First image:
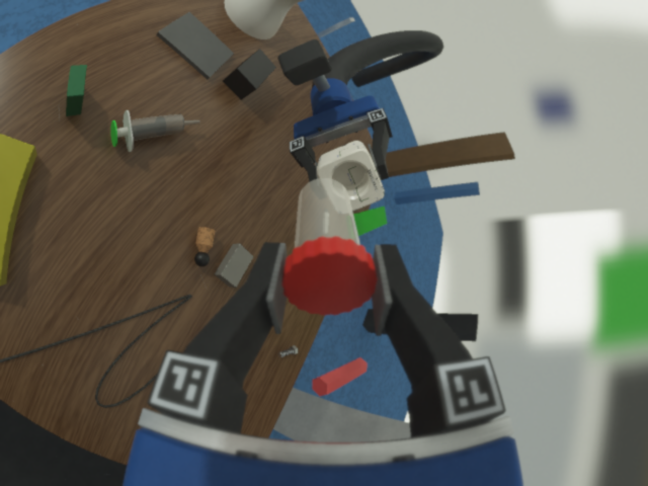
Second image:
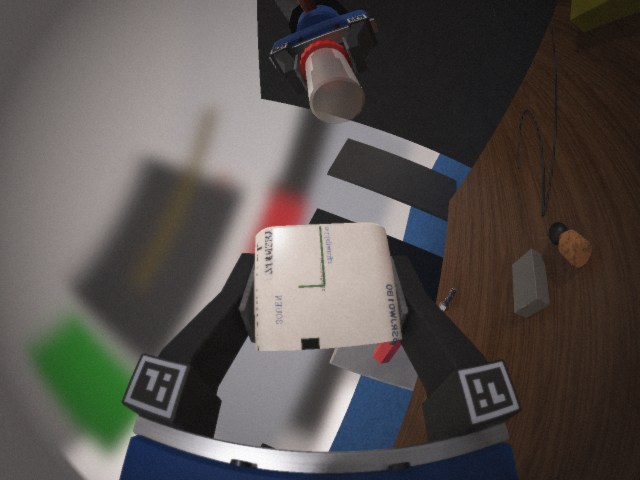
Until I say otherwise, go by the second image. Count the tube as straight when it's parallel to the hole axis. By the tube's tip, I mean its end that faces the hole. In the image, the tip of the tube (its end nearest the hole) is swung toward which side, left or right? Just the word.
right
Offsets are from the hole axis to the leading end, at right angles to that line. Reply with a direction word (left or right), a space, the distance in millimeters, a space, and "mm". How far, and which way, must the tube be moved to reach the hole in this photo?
left 15.9 mm
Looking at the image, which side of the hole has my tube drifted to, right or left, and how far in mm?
Right, 15.9 mm
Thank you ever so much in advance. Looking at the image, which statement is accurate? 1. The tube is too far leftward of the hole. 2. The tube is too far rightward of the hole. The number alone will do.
2
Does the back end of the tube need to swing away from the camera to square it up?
No
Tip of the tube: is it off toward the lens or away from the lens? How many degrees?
Toward the lens, 8°
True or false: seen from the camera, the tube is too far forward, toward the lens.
True
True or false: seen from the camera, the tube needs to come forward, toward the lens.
False
